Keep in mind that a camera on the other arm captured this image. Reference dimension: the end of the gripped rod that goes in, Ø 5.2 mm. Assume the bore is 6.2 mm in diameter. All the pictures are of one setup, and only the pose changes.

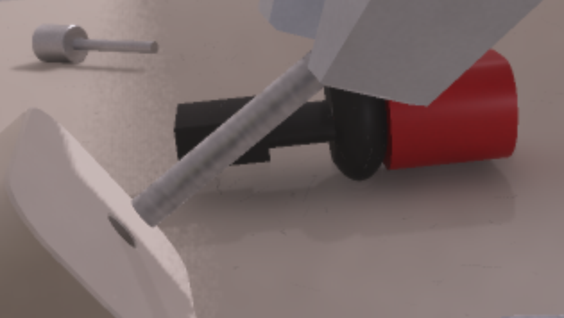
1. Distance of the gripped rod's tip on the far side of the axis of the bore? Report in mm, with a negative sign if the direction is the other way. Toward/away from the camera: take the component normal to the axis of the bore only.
0.0
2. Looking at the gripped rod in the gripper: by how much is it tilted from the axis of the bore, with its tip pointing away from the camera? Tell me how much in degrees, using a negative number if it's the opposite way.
0
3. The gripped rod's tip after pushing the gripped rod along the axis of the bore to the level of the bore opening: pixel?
(122, 230)

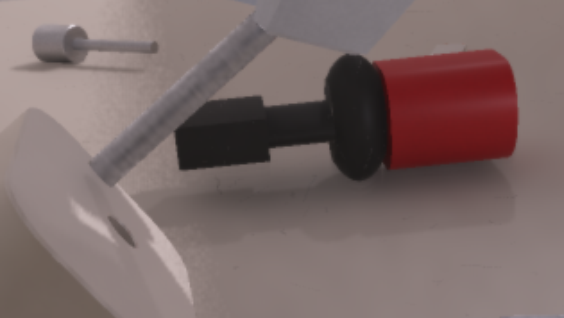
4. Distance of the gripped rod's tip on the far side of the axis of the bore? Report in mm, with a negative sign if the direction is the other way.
+6.4
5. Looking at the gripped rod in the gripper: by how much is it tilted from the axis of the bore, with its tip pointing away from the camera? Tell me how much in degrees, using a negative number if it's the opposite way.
-6
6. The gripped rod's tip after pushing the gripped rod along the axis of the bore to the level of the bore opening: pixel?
(92, 181)

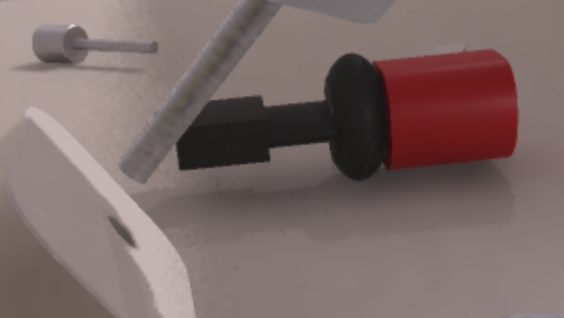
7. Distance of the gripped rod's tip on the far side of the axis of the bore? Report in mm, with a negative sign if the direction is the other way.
+4.7
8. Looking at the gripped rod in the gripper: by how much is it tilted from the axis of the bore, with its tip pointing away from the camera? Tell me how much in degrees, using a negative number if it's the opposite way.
+7
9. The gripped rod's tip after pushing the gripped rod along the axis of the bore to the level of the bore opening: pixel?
(102, 196)

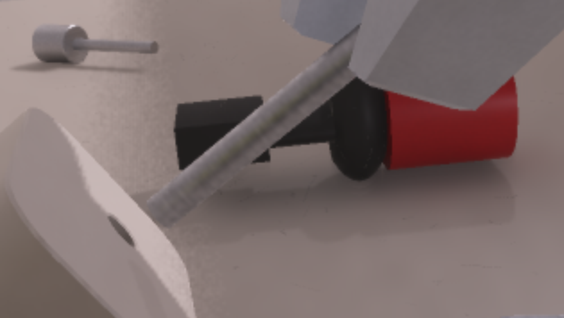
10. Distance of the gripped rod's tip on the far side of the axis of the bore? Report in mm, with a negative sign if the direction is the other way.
-2.5
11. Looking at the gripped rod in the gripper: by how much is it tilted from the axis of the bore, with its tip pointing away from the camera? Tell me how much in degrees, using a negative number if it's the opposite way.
+7
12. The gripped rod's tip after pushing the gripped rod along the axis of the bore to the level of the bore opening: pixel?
(126, 241)

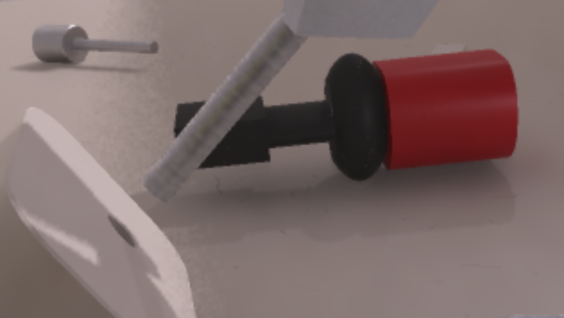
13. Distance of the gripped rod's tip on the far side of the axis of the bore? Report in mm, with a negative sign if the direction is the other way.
+3.1
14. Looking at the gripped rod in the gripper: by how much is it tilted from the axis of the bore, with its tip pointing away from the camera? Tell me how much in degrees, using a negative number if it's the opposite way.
+6
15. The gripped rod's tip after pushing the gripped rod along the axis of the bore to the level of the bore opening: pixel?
(119, 220)

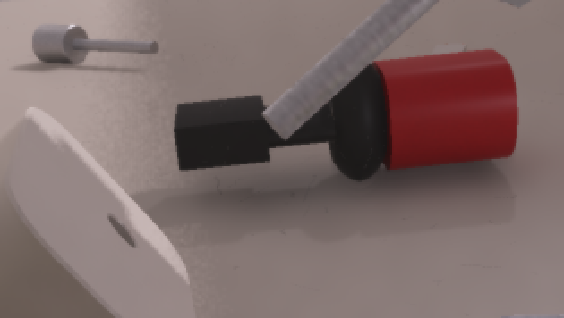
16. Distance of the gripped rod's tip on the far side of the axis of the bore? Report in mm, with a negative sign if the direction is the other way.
+1.5
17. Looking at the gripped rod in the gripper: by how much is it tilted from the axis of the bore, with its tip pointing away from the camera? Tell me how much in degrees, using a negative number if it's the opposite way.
-10
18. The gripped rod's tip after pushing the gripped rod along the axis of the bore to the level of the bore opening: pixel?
(135, 241)

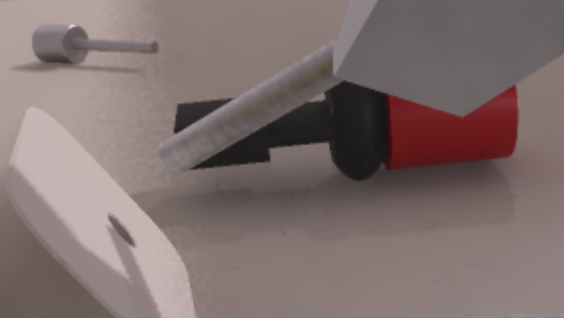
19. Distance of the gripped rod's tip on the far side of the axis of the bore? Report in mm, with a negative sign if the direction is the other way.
-2.1
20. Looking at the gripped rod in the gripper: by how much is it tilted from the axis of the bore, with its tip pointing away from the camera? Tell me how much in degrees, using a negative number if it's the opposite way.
+20
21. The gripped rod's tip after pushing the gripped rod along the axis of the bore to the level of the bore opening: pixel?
(104, 214)
